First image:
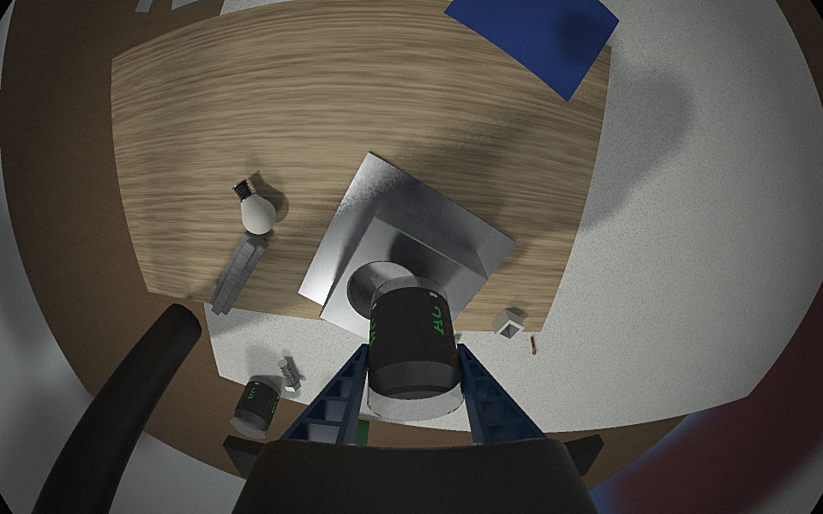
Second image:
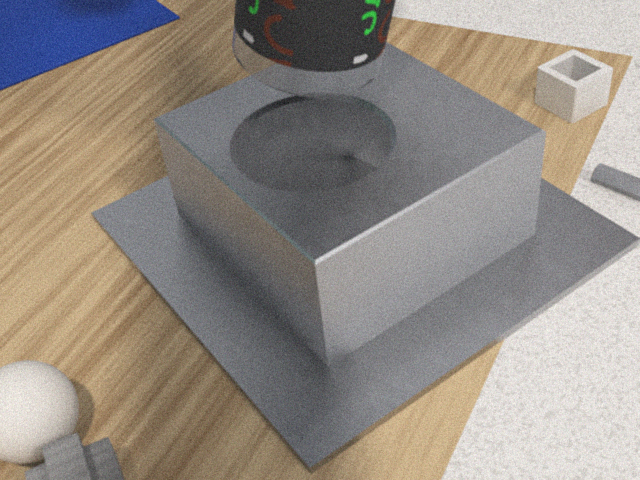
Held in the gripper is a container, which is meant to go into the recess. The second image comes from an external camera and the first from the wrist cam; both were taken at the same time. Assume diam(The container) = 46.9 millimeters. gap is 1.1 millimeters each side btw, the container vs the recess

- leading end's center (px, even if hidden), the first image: (409, 300)
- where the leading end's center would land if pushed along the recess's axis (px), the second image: (311, 104)
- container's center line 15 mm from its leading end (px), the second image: (312, 14)
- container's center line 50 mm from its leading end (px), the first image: (413, 373)
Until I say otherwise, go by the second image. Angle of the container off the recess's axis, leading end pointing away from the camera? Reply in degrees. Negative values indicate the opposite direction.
3
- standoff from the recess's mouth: 17.9 mm
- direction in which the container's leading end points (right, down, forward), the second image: [-0.15, 0.71, 0.69]
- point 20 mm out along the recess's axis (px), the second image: (306, 83)
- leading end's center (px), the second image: (306, 56)
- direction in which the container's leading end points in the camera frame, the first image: [-0.05, -0.65, 0.76]
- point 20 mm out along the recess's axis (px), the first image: (381, 312)
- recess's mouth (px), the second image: (312, 138)
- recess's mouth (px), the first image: (384, 294)
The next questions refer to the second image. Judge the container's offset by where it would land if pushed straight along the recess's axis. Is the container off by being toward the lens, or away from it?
Away from the lens, 19.1 mm.
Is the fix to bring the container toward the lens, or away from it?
Toward the lens, 19.1 mm.
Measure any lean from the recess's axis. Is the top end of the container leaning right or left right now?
Right
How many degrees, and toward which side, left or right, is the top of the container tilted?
13 degrees, right
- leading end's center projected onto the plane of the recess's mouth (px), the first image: (409, 285)
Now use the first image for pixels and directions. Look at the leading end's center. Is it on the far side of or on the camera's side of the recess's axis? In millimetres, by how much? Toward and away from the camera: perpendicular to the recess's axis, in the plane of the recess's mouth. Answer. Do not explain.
camera's side, 9.2 mm
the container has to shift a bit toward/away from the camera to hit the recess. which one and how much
away, 9.2 mm
